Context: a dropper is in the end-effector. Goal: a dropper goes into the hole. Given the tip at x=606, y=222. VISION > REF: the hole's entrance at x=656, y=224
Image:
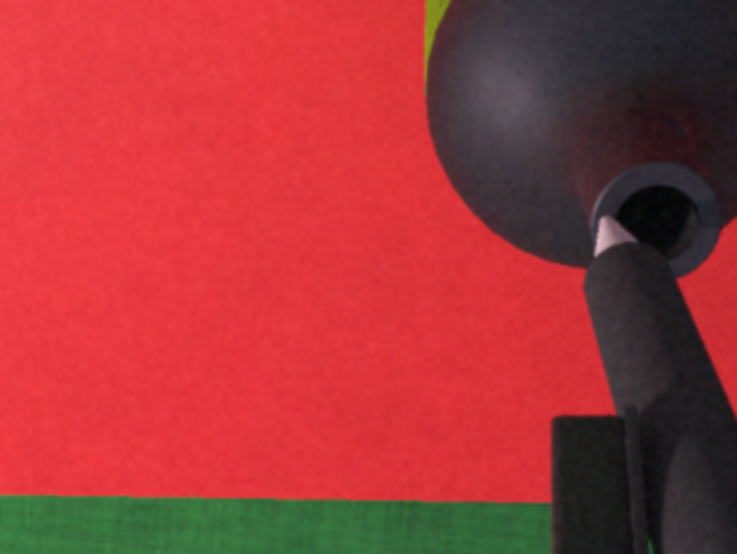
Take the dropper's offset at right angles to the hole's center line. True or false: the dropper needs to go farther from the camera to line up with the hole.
True
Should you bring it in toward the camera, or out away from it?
Out away from it
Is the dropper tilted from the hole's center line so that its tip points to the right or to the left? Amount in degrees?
1° left
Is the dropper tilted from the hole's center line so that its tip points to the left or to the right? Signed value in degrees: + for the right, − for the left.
-1
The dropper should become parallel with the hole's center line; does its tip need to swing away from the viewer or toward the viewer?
toward
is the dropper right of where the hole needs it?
no
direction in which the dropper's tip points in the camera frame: [-0.01, -0.36, 0.93]
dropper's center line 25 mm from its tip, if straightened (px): x=627, y=294
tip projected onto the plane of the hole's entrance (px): x=605, y=219
